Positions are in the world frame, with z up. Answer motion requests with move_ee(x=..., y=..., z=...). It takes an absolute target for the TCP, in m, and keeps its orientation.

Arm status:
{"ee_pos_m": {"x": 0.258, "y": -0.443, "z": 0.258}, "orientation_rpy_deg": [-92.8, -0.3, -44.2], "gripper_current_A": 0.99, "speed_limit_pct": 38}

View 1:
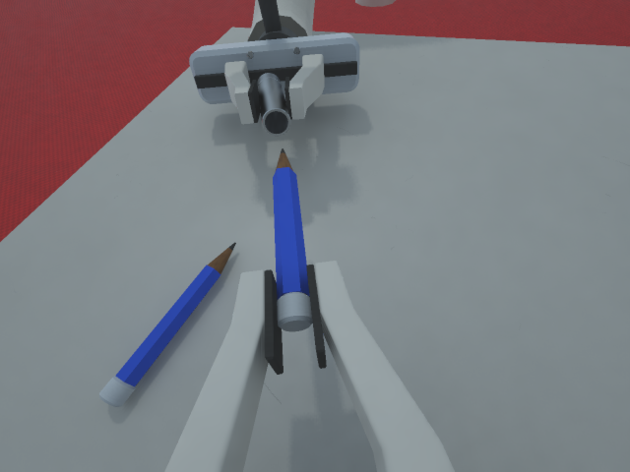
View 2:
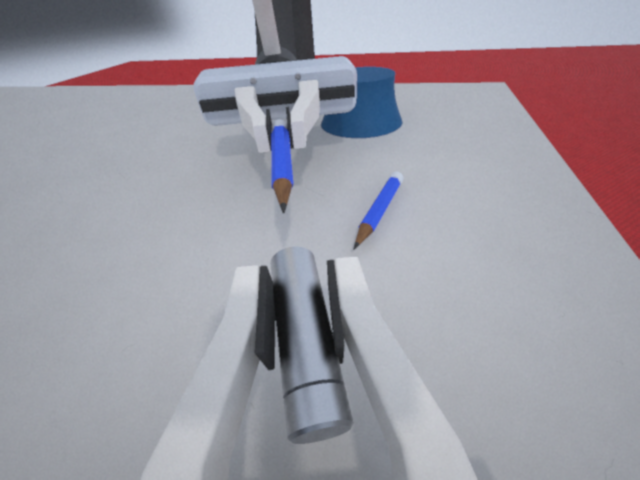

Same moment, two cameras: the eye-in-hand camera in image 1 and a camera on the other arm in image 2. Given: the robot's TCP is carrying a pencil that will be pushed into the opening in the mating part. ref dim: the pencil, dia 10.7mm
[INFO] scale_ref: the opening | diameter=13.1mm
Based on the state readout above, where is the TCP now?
{"x": 0.258, "y": -0.443, "z": 0.258}
